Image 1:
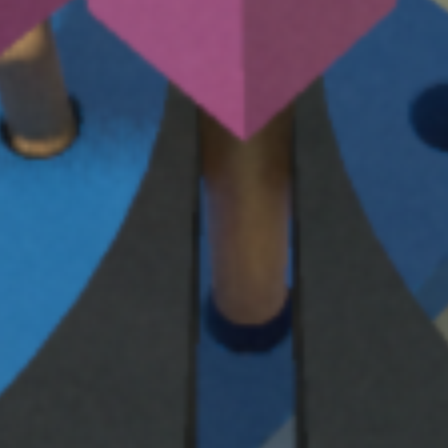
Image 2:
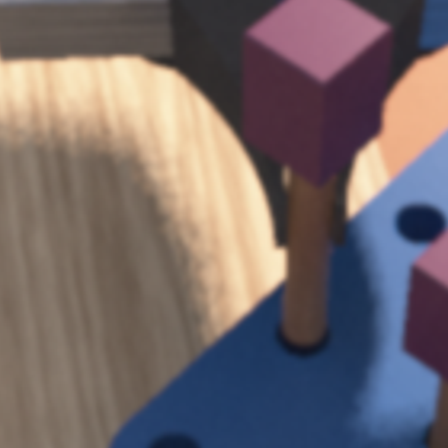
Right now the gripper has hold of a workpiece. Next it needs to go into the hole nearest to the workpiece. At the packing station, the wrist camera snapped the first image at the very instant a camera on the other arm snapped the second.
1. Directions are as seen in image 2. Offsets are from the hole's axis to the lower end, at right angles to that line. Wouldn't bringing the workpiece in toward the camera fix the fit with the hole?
No
